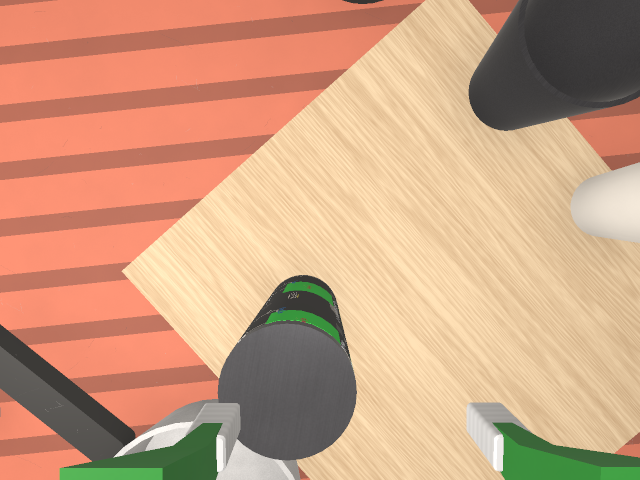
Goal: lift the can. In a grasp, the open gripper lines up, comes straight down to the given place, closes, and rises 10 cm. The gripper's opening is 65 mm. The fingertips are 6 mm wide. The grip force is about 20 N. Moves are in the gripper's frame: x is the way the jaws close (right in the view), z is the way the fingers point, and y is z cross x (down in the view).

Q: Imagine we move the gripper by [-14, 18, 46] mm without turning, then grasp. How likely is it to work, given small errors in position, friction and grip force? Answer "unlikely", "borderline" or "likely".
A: borderline
